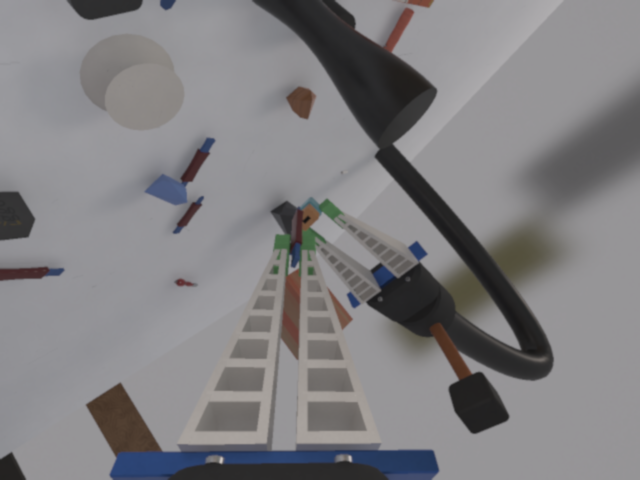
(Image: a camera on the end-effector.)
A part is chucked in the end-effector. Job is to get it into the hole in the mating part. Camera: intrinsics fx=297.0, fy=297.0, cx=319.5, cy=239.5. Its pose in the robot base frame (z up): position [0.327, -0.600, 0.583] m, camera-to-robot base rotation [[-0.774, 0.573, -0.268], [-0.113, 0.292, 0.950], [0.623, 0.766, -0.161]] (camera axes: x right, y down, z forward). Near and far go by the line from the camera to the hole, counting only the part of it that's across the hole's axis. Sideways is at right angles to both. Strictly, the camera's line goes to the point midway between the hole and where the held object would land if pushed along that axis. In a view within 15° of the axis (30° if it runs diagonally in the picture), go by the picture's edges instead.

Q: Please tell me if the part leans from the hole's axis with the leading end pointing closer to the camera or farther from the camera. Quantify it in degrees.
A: closer, 14°
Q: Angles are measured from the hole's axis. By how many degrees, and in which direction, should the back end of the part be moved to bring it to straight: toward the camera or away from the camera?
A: 14°, toward the camera
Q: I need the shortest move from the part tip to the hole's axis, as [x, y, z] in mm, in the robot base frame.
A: [-0.1, 4.9, 9.8]
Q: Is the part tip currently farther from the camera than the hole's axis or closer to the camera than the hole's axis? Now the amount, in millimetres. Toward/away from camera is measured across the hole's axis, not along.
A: closer, 6.7 mm
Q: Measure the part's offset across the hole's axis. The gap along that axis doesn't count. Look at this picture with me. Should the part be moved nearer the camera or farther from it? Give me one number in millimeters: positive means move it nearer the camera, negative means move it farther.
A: -6.7 mm
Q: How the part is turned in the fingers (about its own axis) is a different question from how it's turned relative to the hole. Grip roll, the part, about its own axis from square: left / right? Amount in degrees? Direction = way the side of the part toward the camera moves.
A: Hard to tell from this view: probably between 15° right and 49° right. A closer look or another angle would help.
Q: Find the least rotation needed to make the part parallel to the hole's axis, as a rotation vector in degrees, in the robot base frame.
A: [15, 5, -8]
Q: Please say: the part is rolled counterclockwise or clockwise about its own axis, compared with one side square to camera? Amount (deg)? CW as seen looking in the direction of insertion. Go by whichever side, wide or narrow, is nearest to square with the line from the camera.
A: Hard to tell from this view: probably between 47° clockwise and 12° clockwise. A closer look or another angle would help.
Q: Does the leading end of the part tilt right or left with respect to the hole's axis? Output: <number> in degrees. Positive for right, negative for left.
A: -10
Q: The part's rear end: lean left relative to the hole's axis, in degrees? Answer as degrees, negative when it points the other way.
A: -10
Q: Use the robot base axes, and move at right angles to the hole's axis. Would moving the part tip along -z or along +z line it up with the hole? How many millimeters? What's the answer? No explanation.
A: +z, 9.8 mm
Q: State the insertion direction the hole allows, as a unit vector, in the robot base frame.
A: [-0.49, 0.78, -0.39]
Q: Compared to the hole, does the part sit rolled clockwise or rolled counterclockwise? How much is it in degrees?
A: Unclear from this view: probably between 17° counterclockwise and 52° counterclockwise. I'd look again from closer, or from another side.
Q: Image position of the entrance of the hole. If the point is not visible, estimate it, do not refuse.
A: [306, 219]
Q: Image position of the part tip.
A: [298, 207]
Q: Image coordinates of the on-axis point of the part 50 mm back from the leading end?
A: [295, 253]
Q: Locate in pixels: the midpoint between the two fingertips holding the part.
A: [295, 239]
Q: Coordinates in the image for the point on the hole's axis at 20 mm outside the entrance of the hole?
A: [303, 228]
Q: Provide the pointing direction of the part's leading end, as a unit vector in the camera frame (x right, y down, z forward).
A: [-0.03, -0.61, 0.79]
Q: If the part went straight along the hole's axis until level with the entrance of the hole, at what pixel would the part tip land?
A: [298, 207]
